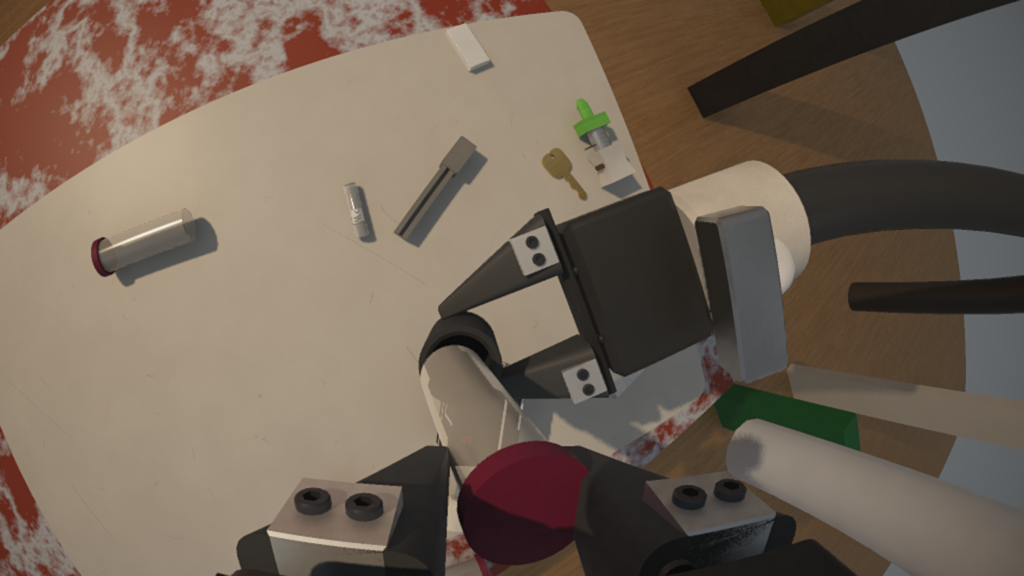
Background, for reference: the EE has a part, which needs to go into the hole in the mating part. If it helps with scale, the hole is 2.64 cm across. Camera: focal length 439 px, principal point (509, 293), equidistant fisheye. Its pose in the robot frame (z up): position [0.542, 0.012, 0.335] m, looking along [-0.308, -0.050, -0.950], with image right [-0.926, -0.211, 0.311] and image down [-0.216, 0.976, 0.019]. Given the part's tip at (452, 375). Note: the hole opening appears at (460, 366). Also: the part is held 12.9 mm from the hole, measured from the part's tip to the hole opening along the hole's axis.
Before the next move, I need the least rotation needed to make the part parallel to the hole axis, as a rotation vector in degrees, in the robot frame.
[1, 13, -2]
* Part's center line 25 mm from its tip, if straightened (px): (450, 396)
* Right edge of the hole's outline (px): (491, 370)

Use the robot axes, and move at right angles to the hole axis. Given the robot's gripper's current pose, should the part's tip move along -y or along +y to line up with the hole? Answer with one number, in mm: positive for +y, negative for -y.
-0.8
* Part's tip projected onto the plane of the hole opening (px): (453, 367)
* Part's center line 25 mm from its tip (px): (466, 401)
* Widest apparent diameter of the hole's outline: 63 px
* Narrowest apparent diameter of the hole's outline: 60 px

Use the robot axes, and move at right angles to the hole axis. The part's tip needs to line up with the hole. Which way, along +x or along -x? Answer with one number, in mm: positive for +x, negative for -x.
-2.6

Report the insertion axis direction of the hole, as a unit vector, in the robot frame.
[-0.20, -0.12, -0.97]

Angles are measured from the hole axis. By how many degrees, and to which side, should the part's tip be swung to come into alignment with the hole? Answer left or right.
13 degrees, right

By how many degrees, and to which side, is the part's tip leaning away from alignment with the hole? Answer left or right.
13 degrees, left

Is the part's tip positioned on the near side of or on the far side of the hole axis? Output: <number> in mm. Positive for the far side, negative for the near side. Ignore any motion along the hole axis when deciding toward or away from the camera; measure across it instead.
0.5

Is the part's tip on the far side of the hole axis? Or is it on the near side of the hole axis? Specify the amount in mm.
0.5 mm to the far side
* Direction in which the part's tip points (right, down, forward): [-0.31, -0.17, 0.94]

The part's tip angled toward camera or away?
toward

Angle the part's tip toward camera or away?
away
